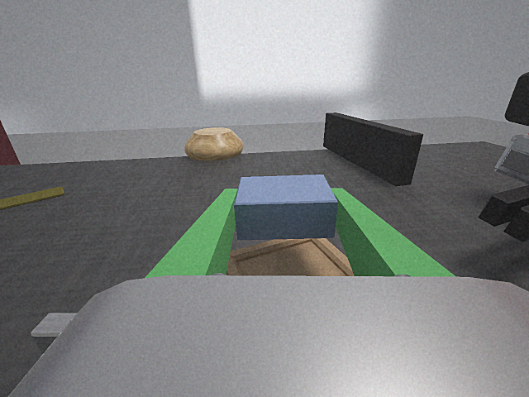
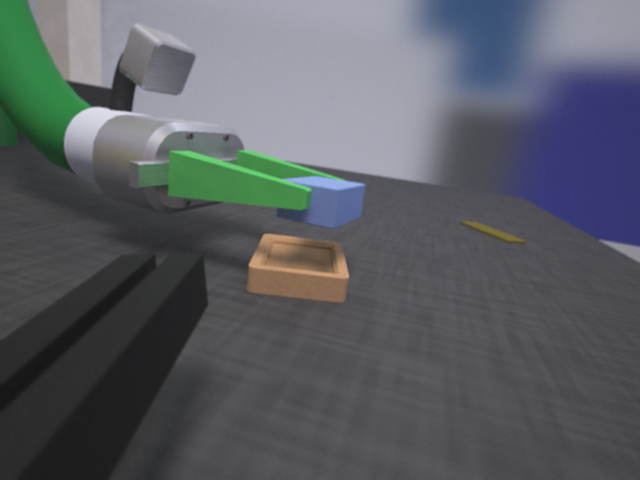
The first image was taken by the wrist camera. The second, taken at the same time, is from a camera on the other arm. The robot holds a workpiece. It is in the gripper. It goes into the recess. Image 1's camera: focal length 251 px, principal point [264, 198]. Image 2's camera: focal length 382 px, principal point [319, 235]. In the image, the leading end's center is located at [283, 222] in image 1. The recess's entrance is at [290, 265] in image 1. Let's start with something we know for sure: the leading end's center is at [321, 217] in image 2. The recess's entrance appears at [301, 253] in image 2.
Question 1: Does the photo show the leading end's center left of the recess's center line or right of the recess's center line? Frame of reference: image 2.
right
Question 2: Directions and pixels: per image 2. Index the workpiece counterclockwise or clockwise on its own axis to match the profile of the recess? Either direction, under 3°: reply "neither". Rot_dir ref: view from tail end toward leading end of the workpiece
counterclockwise
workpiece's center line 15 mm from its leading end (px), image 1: [283, 196]
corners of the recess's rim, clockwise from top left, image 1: [235, 257], [311, 236], [350, 273], [259, 306]
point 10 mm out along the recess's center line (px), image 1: [290, 250]
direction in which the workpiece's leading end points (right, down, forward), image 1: [0.04, 0.89, 0.45]
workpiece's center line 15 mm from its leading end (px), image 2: [324, 191]
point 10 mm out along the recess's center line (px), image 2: [303, 236]
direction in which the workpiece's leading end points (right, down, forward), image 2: [-0.12, 0.96, 0.24]
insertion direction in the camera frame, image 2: [-0.13, 0.96, 0.26]
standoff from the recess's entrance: 22 mm
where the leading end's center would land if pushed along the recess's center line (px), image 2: [316, 255]
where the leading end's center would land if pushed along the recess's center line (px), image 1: [283, 255]
